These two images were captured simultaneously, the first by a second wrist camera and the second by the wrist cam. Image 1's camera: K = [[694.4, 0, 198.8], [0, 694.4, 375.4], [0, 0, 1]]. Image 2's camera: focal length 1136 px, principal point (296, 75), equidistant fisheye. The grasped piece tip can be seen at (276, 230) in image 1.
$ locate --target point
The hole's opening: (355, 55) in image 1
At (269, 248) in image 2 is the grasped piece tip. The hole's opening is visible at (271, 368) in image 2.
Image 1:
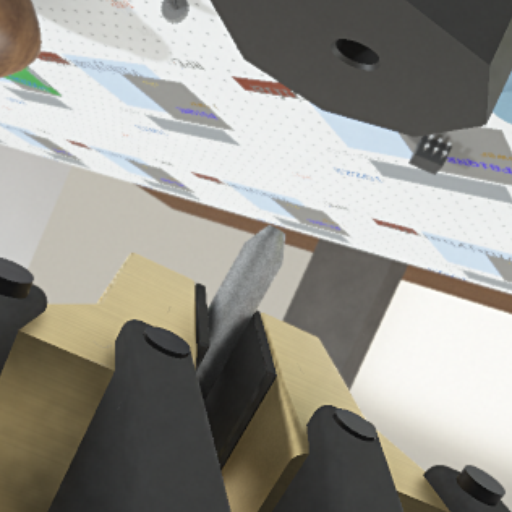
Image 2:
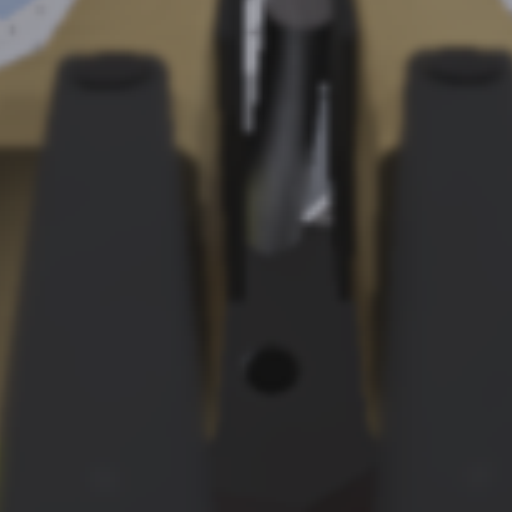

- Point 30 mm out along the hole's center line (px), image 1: (264, 258)
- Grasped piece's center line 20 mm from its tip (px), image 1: (204, 358)
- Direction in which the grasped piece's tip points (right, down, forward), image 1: [0.49, -0.87, -0.05]
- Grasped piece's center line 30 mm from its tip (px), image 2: (297, 21)
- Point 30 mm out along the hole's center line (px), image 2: (264, 211)
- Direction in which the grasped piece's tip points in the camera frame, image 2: [-0.09, 0.72, 0.69]
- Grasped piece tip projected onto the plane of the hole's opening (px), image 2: (274, 379)
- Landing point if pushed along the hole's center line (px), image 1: (357, 50)
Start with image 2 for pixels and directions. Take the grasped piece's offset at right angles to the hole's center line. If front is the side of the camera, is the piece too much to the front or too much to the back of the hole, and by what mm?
Too much to the front, 1.6 mm.
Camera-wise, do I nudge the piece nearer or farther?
farther
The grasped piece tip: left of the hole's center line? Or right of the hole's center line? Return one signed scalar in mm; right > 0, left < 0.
0.3
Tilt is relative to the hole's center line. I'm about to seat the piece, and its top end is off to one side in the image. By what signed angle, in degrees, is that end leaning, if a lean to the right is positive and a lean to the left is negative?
5.5°
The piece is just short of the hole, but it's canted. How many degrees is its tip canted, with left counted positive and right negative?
+5.5°
